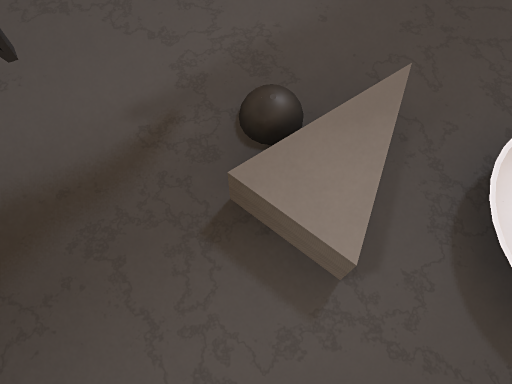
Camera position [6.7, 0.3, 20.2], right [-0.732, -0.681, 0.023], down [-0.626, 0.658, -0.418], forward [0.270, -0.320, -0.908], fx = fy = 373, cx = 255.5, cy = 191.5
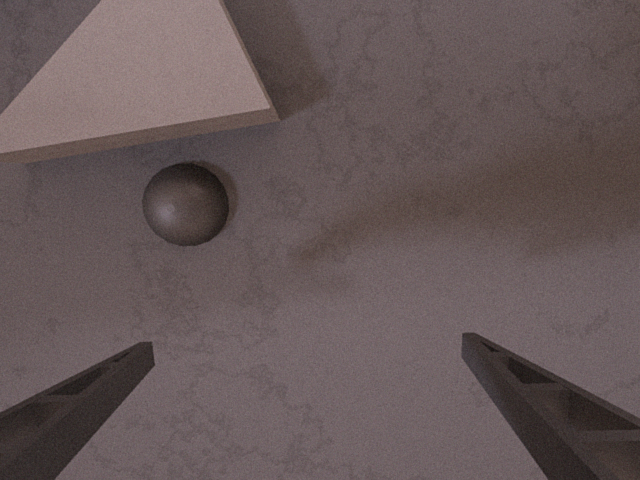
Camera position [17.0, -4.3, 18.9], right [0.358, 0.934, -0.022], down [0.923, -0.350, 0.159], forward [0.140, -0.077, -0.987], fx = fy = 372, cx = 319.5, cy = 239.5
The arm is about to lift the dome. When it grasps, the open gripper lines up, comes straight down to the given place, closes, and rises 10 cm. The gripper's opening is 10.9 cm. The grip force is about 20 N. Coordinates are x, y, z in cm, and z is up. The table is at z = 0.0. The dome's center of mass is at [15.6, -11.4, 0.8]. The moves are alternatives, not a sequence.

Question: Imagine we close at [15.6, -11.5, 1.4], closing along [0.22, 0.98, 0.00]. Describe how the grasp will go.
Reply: It slips out of the fingers as they lift.

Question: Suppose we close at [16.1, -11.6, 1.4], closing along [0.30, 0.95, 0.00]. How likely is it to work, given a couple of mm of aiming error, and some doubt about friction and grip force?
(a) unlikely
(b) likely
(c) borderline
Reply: a
